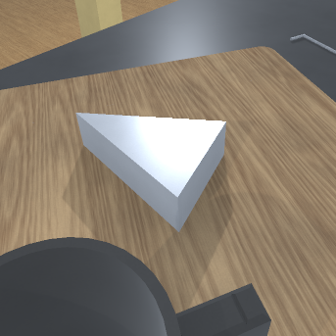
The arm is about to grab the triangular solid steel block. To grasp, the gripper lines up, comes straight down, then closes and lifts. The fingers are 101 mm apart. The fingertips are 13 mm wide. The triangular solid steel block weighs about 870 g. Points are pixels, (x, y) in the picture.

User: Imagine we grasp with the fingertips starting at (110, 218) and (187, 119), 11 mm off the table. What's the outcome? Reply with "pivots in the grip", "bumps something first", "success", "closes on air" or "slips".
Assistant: success
